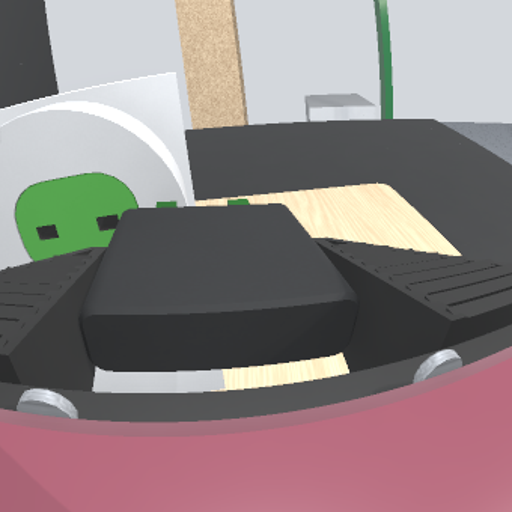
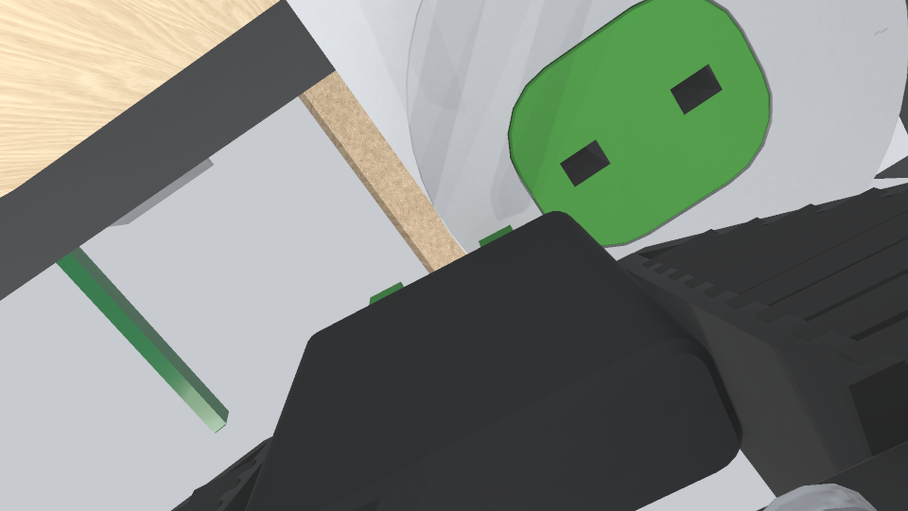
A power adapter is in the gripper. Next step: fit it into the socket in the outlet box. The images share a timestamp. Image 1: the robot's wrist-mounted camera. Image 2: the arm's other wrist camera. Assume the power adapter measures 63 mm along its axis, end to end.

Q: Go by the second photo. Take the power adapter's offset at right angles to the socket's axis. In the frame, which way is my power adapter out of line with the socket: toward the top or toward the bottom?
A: bottom
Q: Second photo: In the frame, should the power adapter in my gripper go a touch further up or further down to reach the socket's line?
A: up
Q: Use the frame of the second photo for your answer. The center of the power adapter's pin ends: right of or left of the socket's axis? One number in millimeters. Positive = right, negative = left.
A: -33.8
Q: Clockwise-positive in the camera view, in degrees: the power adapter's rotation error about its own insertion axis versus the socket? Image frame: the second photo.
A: 7°
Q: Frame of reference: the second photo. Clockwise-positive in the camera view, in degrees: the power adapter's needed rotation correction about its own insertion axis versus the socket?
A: -7°
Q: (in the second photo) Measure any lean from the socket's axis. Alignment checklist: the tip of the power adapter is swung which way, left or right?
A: left
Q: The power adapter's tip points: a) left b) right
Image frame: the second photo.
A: a
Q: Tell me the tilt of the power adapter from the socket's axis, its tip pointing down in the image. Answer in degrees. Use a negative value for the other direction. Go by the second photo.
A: -1
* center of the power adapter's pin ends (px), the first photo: (202, 205)
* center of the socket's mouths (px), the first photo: (77, 227)
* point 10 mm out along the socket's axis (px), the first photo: (70, 242)
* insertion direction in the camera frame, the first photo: [-0.12, -0.35, 0.93]
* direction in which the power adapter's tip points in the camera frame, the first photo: [-0.08, -0.31, 0.95]
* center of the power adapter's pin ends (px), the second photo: (444, 269)
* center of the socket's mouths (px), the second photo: (639, 127)
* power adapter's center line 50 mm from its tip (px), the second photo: (469, 429)
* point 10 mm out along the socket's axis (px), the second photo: (658, 132)
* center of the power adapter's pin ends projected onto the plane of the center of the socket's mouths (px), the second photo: (444, 266)
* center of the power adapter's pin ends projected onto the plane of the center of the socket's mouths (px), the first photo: (201, 203)
